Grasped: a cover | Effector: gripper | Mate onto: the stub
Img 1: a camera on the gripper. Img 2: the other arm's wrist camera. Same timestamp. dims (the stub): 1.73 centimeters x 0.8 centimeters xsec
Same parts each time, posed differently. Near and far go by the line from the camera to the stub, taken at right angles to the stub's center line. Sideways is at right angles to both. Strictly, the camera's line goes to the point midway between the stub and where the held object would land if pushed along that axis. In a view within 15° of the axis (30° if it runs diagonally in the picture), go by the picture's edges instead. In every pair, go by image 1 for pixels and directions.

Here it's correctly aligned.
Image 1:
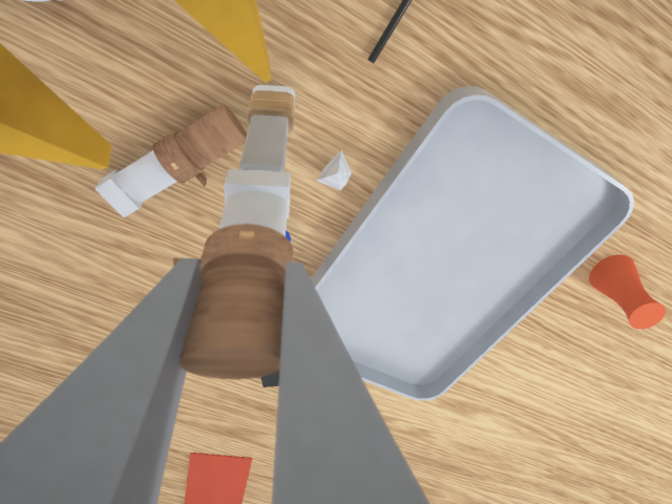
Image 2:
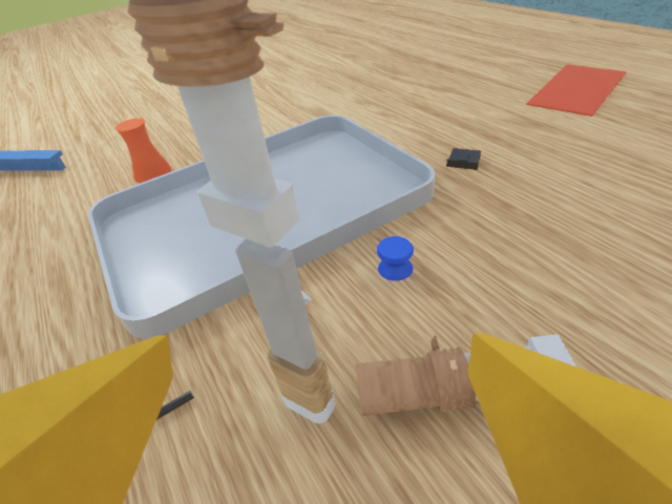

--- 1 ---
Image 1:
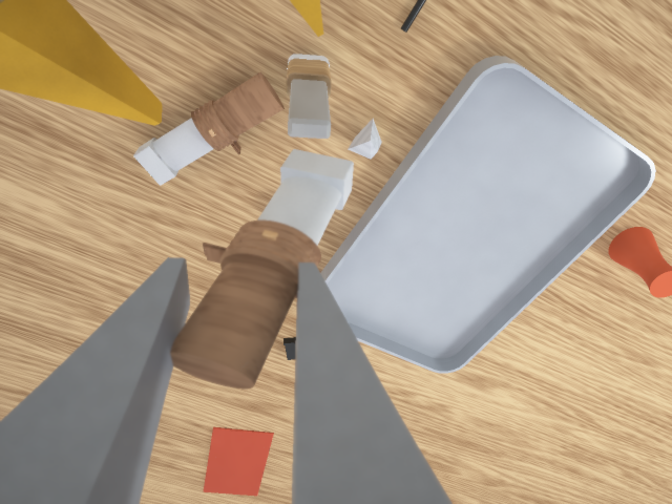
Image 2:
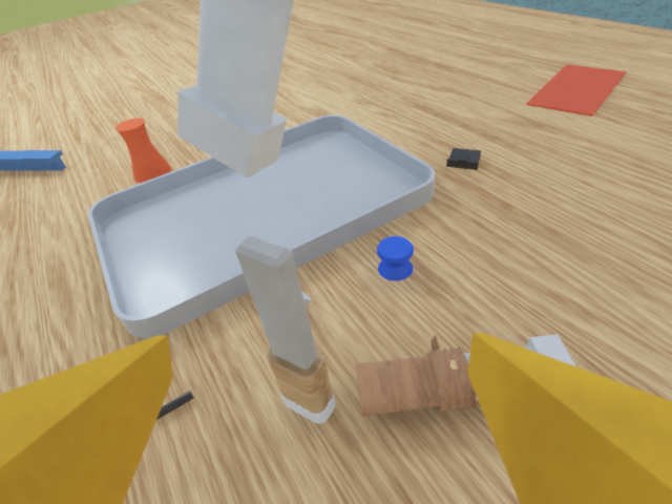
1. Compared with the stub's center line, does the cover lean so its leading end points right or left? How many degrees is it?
right, 20°

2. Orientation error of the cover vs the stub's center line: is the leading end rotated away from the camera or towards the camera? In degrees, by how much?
towards, 9°

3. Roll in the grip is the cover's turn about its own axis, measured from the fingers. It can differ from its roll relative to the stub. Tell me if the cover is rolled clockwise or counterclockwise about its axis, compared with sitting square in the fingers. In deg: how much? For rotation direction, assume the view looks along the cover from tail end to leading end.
counterclockwise, 3°

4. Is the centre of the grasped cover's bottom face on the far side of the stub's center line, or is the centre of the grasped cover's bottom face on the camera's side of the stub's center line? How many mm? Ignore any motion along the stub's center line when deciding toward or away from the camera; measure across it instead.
far side, 3.5 mm

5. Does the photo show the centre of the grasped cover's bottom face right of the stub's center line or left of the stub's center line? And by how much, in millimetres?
right, 4.5 mm

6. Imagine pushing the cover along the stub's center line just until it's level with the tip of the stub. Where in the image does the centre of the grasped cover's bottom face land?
(320, 137)

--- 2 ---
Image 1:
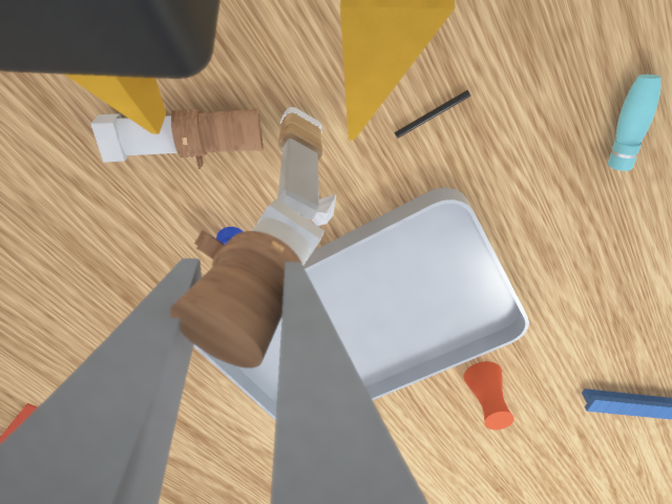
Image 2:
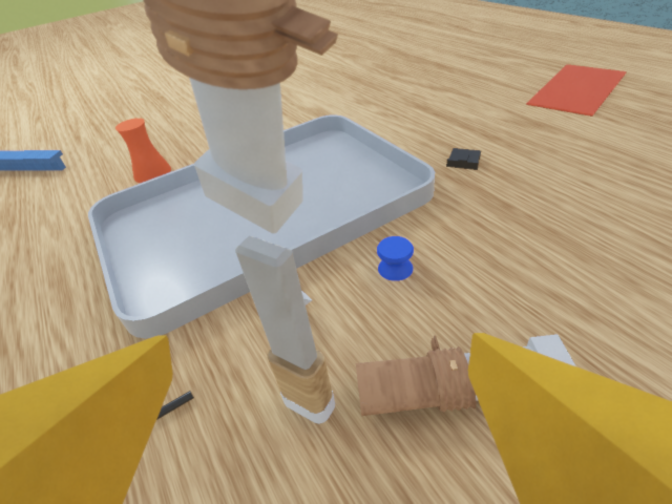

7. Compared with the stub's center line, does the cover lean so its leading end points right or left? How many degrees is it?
right, 10°

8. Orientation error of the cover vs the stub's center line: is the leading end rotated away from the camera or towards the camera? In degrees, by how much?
away, 16°

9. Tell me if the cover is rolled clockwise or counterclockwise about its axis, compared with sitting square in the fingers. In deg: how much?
clockwise, 30°

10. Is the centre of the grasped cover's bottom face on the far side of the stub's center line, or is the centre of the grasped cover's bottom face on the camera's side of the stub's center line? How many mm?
camera's side, 1.3 mm

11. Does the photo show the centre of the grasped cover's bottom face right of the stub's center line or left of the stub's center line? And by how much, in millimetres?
left, 2.3 mm

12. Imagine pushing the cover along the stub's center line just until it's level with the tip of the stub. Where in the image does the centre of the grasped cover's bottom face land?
(292, 204)

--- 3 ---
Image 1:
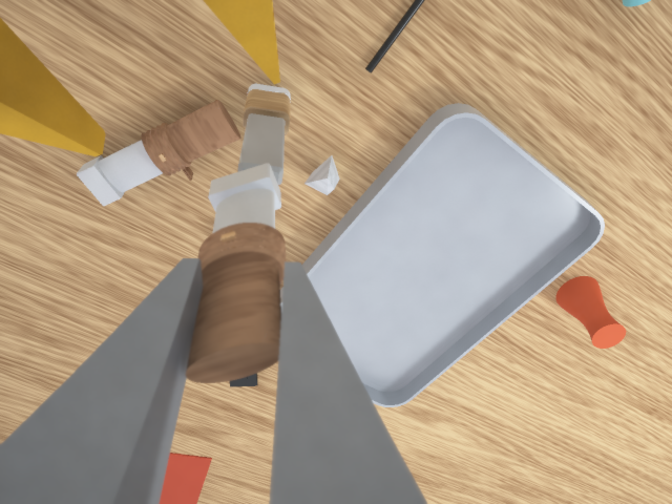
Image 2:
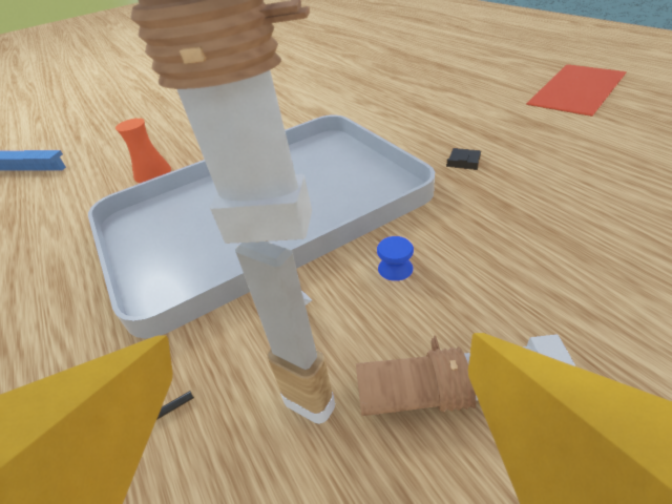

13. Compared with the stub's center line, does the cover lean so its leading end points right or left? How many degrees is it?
left, 2°

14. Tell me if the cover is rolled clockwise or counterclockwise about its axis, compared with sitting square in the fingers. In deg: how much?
counterclockwise, 20°

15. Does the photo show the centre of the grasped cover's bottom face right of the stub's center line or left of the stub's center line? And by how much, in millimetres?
left, 4.6 mm

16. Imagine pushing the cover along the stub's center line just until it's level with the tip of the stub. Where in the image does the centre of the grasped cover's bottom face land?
(248, 175)

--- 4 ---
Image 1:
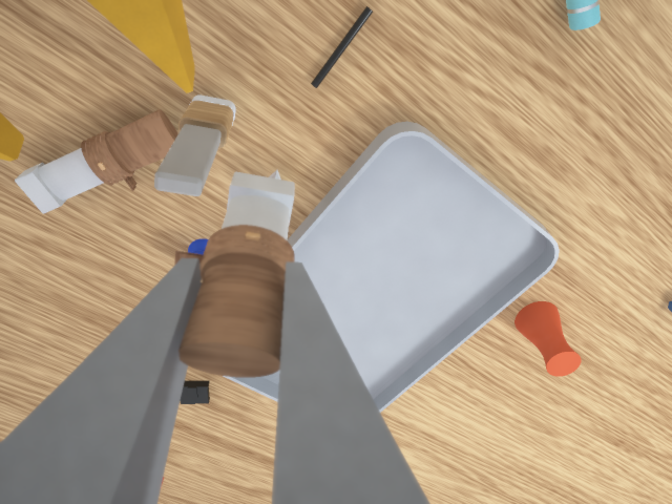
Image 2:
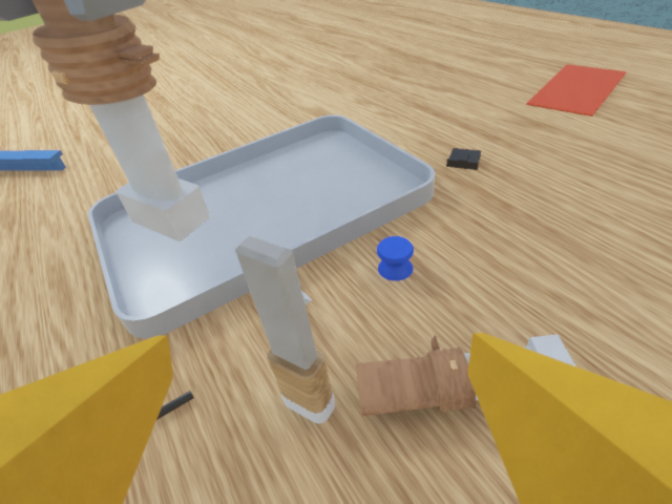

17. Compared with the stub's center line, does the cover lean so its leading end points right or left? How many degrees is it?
right, 1°

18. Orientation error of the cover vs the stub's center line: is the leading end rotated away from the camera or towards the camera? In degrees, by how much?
0°

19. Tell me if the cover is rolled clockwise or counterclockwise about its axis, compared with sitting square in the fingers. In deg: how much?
clockwise, 8°

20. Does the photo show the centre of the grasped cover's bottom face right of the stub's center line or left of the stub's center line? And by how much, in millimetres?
right, 30.3 mm

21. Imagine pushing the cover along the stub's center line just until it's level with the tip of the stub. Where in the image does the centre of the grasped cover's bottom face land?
(263, 187)

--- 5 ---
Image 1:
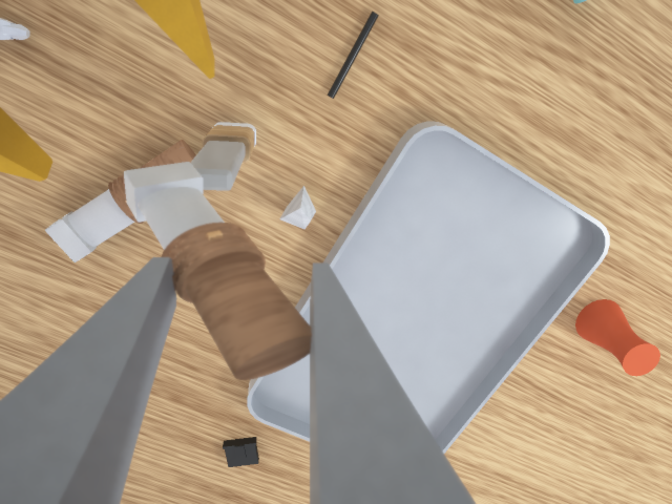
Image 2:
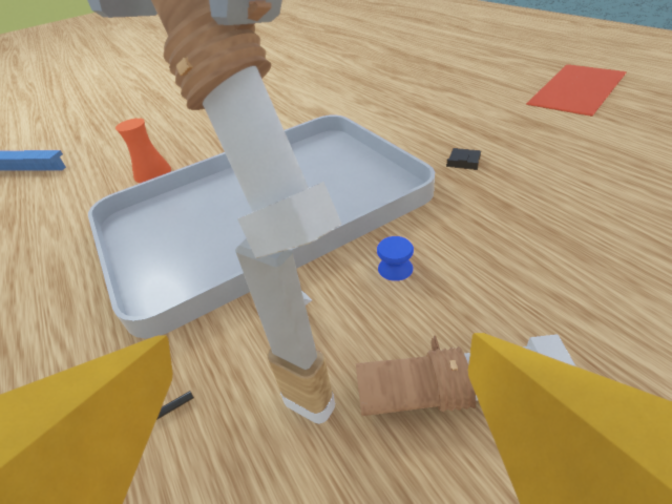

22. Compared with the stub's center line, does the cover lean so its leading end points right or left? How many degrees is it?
left, 29°

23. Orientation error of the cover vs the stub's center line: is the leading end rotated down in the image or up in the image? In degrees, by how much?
up, 17°

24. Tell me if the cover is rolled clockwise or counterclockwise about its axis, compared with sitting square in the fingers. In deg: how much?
clockwise, 5°

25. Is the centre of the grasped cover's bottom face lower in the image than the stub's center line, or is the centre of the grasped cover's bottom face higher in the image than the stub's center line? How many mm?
higher, 1.9 mm

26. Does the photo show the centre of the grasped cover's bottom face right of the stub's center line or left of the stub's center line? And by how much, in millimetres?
left, 15.1 mm

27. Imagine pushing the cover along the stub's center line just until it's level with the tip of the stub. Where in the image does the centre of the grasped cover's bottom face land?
(164, 176)
